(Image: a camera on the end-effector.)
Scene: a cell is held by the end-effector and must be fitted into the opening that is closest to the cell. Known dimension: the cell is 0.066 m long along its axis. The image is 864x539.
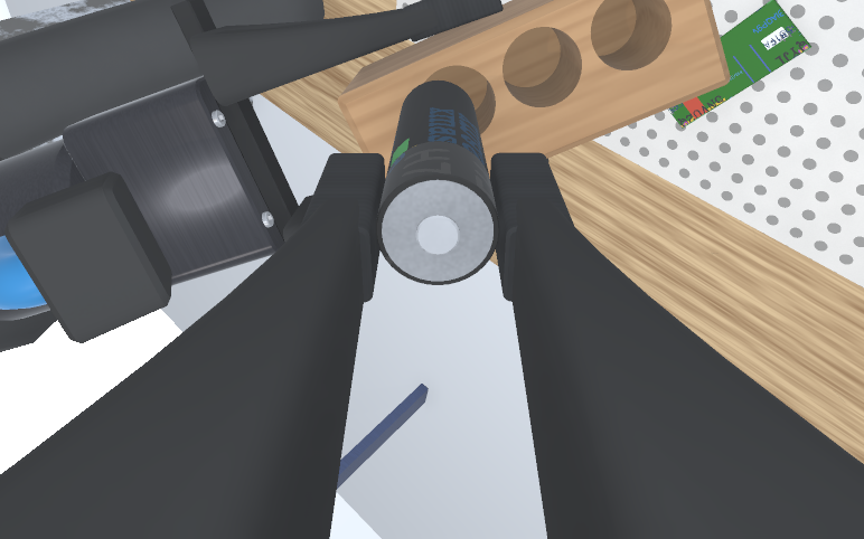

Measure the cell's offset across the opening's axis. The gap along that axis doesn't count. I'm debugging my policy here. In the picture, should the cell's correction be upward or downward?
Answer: Upward

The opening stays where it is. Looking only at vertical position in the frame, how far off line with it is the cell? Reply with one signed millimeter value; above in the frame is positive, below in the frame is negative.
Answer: -2.8 mm

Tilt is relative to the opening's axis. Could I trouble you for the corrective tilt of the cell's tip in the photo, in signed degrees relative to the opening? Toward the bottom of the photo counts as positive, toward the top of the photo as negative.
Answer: +2°

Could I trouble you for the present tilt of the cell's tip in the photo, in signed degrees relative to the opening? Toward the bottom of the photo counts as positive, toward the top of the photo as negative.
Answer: -2°

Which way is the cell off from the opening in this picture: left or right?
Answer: left
